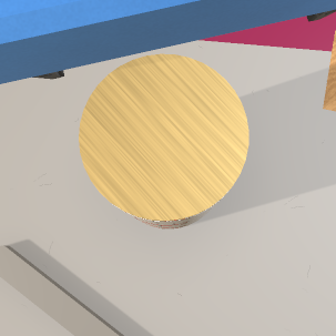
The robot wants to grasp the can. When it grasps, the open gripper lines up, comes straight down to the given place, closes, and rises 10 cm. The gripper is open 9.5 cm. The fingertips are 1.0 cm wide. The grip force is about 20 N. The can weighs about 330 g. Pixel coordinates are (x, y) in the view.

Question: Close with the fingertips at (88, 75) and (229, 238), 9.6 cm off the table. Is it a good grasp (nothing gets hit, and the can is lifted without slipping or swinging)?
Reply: Yes.
